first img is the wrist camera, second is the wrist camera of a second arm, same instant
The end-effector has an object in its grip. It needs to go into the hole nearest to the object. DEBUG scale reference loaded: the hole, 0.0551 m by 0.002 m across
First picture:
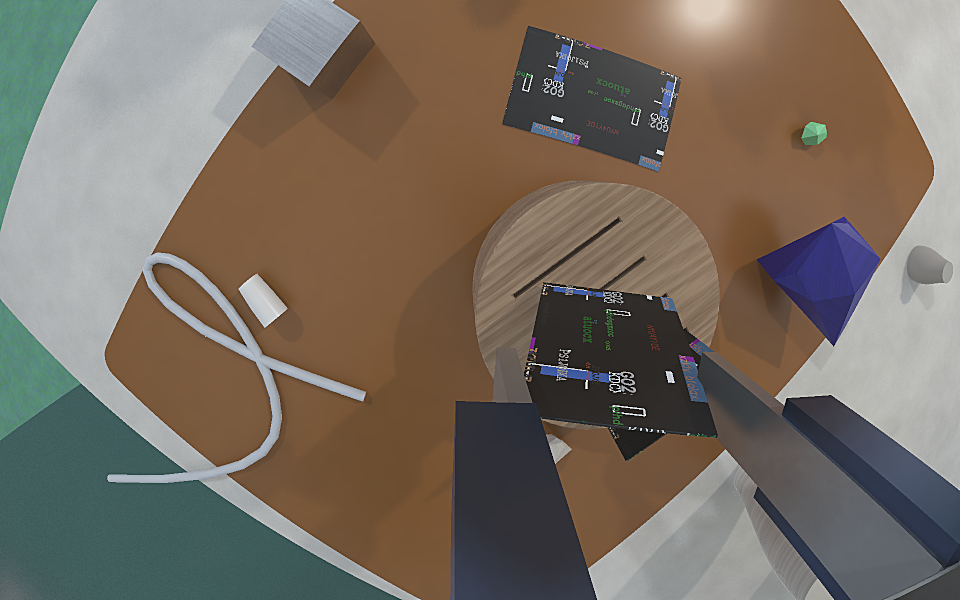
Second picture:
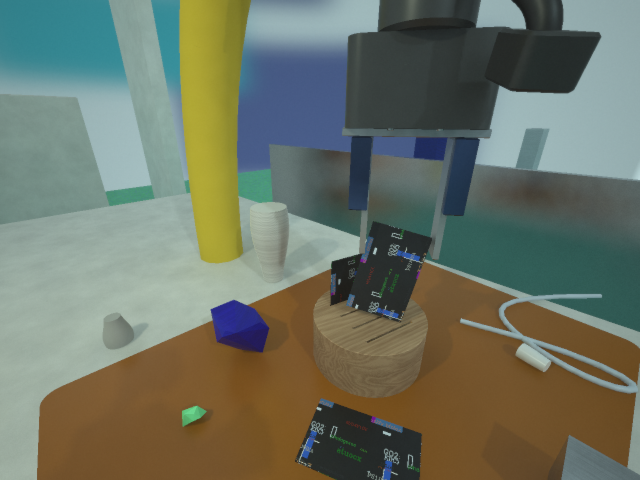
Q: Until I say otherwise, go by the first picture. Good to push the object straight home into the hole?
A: Not yet. Tilt the object's back end 13.6° to the right and 10.1° toward the top of the picture, pivoting on its tip. Roll it 40.1° anticlockwise, as seen from its back end. Shift the object 3.5 mm to the left and 4.5 mm toward the bottom of the picture. Then slide it straight in.
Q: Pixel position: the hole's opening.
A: (593, 296)
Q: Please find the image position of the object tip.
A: (608, 291)
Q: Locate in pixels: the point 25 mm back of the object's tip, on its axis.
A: (611, 318)
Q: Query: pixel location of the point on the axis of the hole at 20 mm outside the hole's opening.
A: (607, 309)
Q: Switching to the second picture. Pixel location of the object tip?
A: (373, 313)
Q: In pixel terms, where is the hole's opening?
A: (375, 318)
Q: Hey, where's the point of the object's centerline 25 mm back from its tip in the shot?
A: (381, 290)
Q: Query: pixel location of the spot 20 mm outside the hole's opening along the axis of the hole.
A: (377, 301)
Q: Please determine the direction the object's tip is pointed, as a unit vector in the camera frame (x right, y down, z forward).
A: [-0.26, 0.94, 0.24]
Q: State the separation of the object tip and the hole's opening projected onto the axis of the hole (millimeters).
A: 8.9
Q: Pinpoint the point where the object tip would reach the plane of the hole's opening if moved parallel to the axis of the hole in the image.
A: (372, 321)
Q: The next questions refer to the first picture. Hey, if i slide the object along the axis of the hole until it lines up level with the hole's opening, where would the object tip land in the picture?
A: (602, 286)
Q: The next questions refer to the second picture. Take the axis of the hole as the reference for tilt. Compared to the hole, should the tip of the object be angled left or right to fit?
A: Right.
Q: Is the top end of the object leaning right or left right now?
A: Right
